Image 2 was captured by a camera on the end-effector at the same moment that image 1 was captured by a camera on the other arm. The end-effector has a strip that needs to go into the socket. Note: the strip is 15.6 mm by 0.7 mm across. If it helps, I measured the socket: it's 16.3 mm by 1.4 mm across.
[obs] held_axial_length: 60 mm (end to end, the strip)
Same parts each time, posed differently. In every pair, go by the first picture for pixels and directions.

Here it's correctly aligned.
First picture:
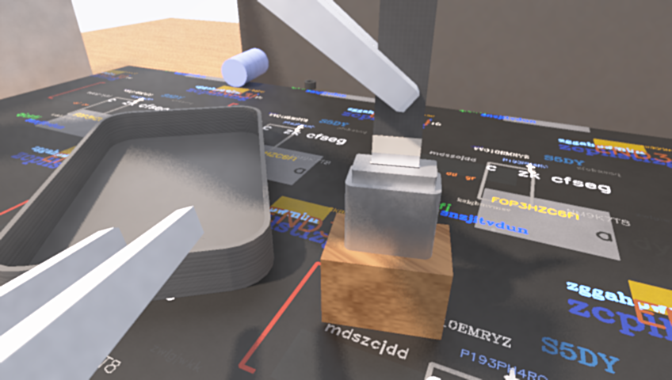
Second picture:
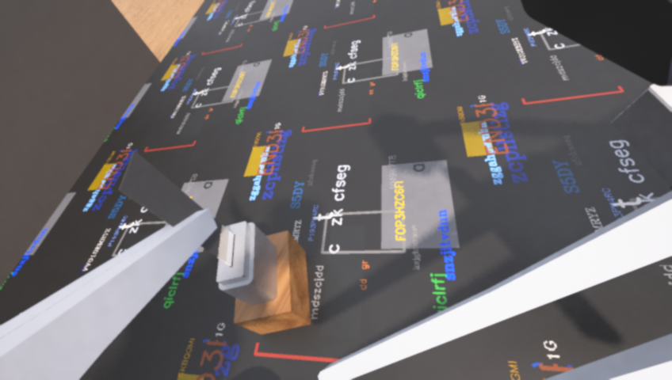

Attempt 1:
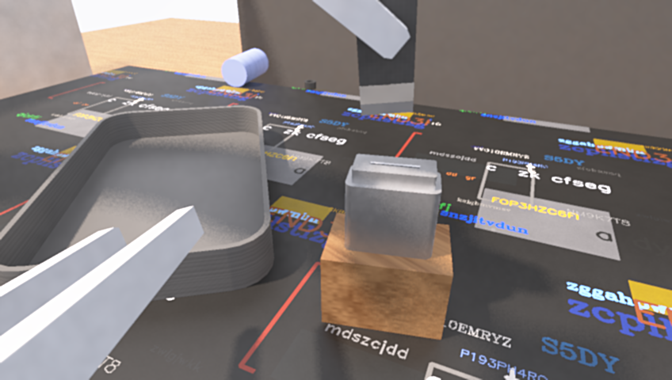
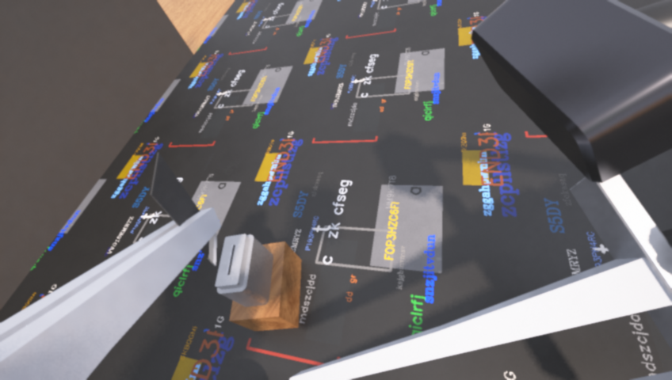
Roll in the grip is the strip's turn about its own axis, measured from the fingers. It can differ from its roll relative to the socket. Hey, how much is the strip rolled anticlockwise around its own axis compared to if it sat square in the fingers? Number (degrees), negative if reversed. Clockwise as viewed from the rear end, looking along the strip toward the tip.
+2
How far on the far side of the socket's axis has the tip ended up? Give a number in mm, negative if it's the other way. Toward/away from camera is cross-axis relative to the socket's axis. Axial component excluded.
-3.9
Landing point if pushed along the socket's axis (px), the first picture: [383, 169]
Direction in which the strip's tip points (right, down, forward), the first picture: [0.09, 0.70, 0.71]

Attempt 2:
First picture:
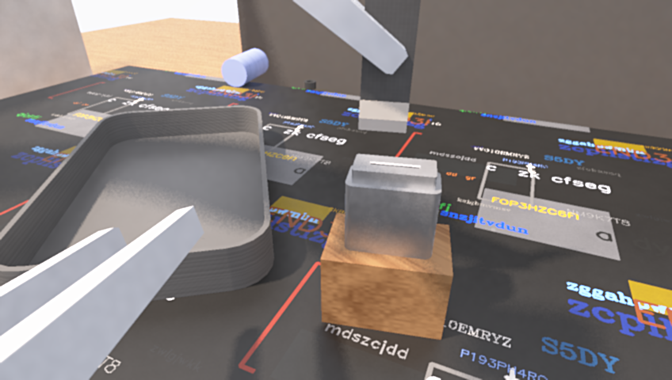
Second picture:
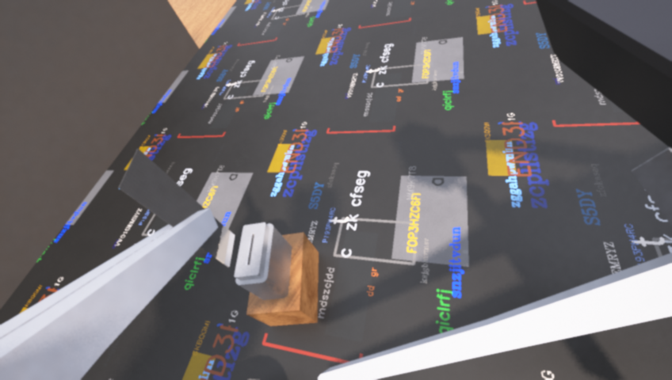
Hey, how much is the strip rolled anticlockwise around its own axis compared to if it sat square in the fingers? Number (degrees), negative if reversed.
-4
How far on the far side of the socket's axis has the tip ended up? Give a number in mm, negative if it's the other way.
+3.4
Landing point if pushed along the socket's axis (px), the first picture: [380, 159]
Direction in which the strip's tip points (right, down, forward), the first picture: [-0.02, 0.86, 0.50]

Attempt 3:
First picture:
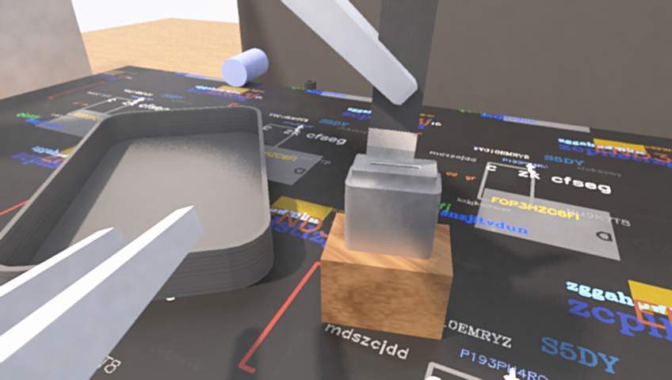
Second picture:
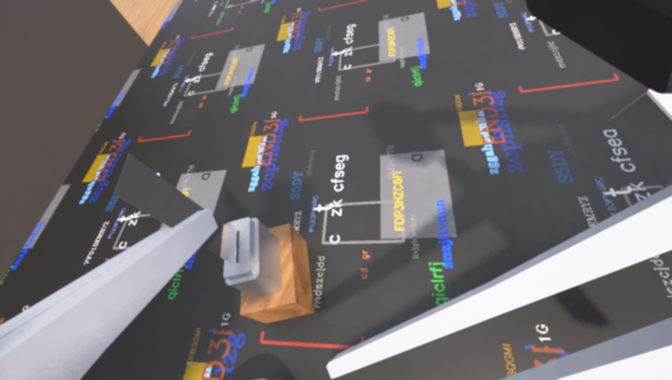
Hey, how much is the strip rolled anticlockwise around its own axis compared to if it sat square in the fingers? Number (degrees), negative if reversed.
0
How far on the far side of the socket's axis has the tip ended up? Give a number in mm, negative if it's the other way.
+0.1
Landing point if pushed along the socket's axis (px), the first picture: [389, 164]
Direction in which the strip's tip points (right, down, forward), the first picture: [-0.06, 0.89, 0.46]
